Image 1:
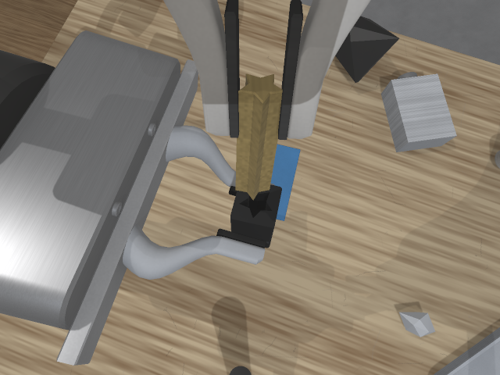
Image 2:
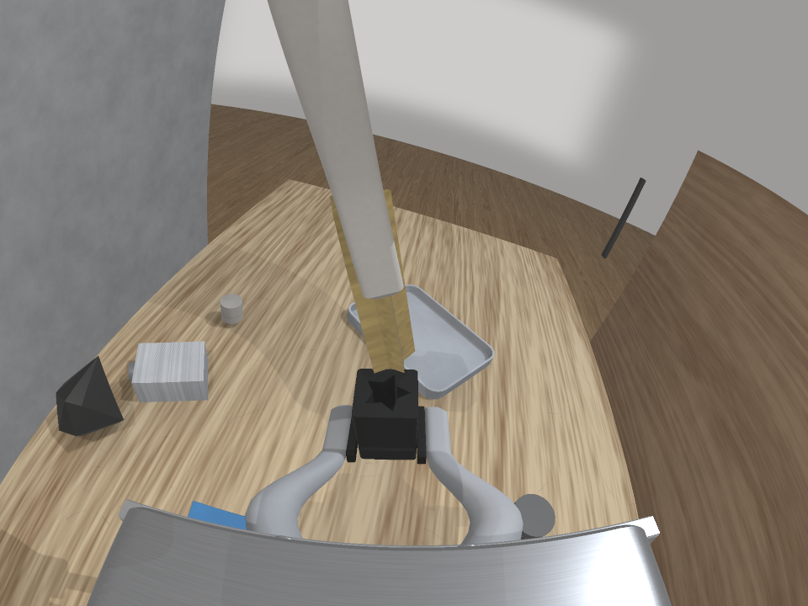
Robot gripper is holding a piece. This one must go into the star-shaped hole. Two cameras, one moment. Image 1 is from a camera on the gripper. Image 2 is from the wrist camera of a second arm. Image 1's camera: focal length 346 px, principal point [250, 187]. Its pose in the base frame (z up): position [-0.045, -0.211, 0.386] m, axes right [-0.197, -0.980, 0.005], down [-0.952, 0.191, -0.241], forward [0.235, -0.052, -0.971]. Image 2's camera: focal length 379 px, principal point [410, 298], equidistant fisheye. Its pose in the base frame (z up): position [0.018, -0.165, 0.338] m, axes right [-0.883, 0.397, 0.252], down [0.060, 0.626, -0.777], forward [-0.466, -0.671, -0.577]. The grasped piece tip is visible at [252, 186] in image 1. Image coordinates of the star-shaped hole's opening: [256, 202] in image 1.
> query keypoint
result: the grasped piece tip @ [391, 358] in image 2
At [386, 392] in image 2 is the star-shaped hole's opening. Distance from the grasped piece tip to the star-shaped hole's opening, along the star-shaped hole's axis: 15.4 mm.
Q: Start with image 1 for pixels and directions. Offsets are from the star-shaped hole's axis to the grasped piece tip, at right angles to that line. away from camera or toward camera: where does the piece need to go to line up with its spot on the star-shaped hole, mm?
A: away from camera, 1.6 mm
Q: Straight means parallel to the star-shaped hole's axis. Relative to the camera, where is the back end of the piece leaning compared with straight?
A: Away from the camera
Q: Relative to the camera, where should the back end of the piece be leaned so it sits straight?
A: Toward the camera
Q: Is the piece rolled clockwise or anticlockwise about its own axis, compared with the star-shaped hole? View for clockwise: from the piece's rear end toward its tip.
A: anticlockwise
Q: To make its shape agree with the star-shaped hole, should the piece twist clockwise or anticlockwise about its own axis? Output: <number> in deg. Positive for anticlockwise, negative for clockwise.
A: -15
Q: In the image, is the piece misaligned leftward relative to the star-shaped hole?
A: Yes
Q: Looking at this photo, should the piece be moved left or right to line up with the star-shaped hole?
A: It should be moved right.
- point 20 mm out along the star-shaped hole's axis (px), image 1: [259, 175]
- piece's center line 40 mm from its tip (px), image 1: [261, 87]
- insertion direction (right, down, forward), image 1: [-0.03, 0.47, 0.88]
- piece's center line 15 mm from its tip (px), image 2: [380, 310]
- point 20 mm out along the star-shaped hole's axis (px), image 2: [383, 338]
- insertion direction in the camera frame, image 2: [-0.01, 0.78, 0.62]
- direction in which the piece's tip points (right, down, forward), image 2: [0.11, 0.77, 0.62]
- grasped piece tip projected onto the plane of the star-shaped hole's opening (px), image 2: [392, 397]
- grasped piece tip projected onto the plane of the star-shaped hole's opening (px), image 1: [250, 205]
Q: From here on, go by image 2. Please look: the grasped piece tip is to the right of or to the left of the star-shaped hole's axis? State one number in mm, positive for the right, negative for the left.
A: +1.7
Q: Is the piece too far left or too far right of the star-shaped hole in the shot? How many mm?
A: Right, 1.7 mm
